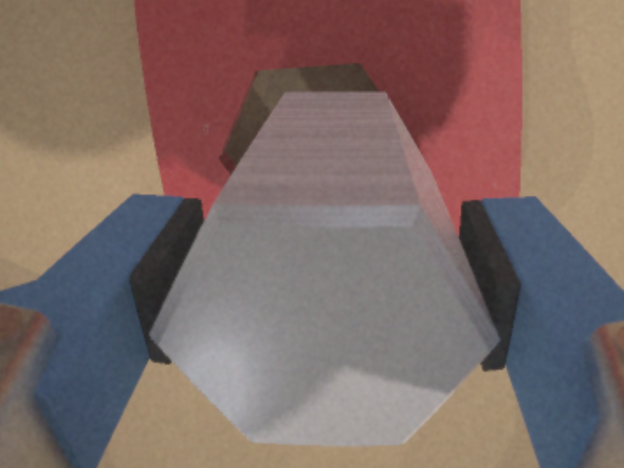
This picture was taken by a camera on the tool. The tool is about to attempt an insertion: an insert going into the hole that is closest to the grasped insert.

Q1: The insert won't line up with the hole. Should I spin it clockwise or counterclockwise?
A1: Spin it 4° counterclockwise.
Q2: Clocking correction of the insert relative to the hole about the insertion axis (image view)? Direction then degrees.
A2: CCW 4 deg
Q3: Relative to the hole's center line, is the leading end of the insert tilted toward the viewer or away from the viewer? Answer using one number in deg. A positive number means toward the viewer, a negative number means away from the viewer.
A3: -1
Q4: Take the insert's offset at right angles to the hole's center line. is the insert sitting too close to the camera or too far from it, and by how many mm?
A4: too far from the camera, 1 mm
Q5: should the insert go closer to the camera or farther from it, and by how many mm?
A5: closer to the camera, 1 mm
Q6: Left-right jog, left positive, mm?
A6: 4 mm
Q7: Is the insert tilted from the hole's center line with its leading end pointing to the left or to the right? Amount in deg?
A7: 1° left
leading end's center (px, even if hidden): (336, 172)
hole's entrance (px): (315, 153)
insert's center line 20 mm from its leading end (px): (331, 224)
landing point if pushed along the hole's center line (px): (337, 162)
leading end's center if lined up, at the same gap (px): (313, 162)
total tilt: 2°
